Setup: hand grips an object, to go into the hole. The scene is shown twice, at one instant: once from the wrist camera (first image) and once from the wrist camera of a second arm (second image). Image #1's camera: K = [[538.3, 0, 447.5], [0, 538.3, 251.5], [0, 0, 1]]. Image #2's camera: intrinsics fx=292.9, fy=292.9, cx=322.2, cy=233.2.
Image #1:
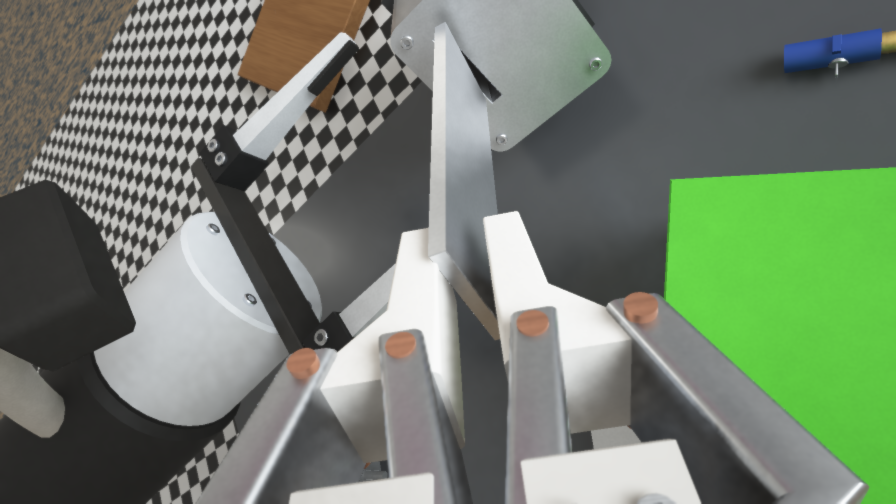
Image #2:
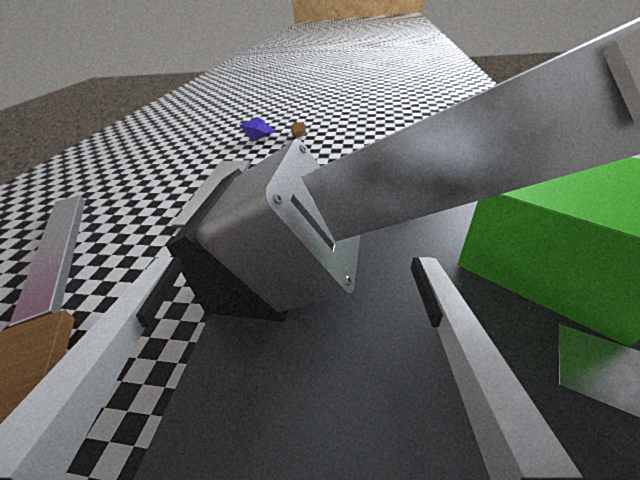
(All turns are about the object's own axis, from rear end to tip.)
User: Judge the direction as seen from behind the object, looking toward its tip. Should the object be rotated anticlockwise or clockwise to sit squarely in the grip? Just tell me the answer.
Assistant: clockwise
